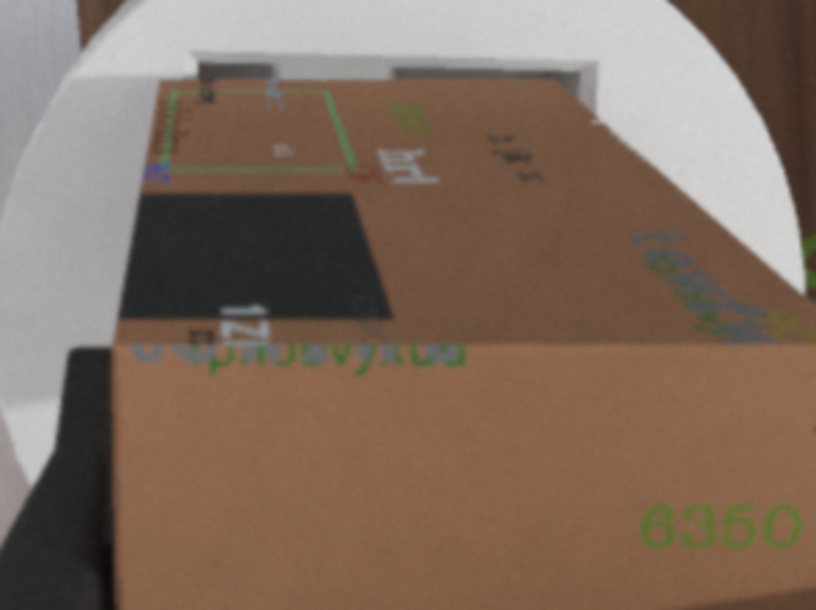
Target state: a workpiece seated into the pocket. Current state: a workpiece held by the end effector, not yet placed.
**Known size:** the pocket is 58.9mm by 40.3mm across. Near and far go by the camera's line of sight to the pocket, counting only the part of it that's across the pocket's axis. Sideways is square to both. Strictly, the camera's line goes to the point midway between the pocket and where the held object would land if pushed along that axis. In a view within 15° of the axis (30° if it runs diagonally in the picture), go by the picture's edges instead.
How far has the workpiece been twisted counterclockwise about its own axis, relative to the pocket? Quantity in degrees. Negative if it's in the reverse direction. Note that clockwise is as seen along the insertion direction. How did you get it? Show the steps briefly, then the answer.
Across its leading end, its midline runs from [164, 205] to [544, 205]
Matched to the pocket, that would run from [164, 199] to [543, 210]
So it's rolled about 2° counterclockwise
=> +2

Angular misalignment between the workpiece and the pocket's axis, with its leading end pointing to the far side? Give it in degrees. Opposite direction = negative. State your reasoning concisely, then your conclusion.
If it were straight, the workpiece would be seen about 20° from end-on
It's seen about 23° from end-on
Its rear end leans 23 - 20 = 3° to the far side, so its leading end points to the near side
=> -3

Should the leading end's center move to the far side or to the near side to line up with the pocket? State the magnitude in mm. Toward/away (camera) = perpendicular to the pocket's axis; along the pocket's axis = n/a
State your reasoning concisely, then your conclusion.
Leading end at [354, 205], pocket at [387, 199]
Gap along the axis ≈ 3.4 mm
Pushed straight in, it lands at [350, 198]
Its miss has a component of 19.3 px to the near side
Scale that way ≈ 6.43 px/mm
Offset = 19.3 / 6.43 = 3.0 mm
=> far side, 3.0 mm

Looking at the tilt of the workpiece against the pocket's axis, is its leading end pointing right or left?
right

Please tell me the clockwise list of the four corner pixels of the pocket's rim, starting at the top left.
[197, 64], [585, 73], [572, 331], [190, 325]

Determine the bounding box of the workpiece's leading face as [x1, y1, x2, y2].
[163, 81, 549, 324]

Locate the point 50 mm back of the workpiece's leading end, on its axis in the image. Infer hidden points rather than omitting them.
[418, 396]

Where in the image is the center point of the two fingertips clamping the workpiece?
[418, 389]
